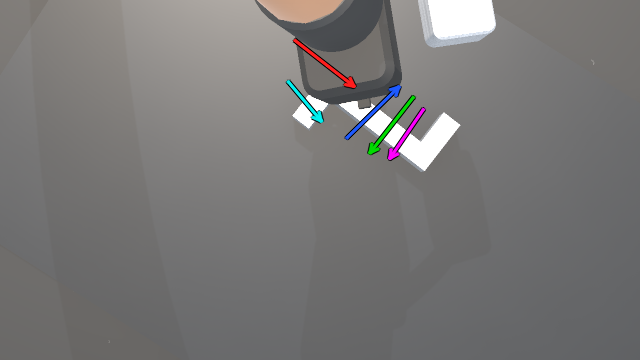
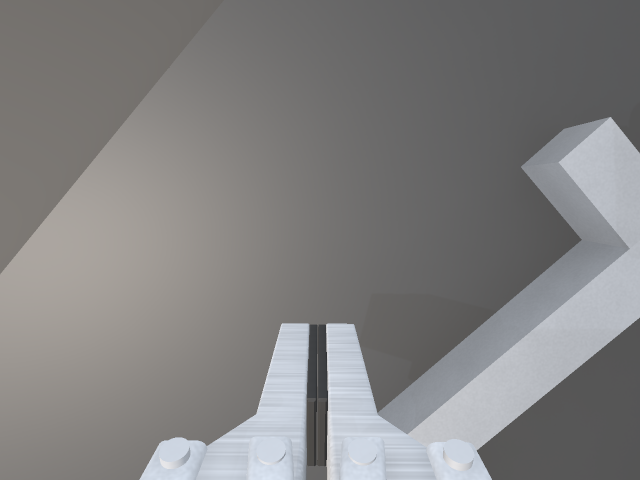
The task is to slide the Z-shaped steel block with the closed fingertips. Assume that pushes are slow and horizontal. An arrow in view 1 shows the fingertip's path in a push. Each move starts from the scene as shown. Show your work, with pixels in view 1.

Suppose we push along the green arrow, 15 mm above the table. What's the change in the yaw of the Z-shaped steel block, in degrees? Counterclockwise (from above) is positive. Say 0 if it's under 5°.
Center of mass: [375, 121]
Path: [413, 97] to [370, 152]
Looking along the push, its line passes 13 mm left of the center of mass.
Pushing on the left turns it clockwise.
Answer: -35

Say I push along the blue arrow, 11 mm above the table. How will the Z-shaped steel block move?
Center of mass: [375, 121]
Path: [346, 137] to [398, 87]
Looking along the push, its line passes 7 mm left of the center of mass.
Pushing on the left turns it clockwise.
Answer: It slides, and turns clockwise by about 40° (seen from above).

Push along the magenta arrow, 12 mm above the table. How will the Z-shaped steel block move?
Center of mass: [375, 121]
Path: [423, 109] to [389, 158]
Looking along the push, its line passes 28 mm left of the center of mass.
Pushing on the left turns it clockwise.
Answer: It slides, and turns clockwise by about 30° (seen from above).
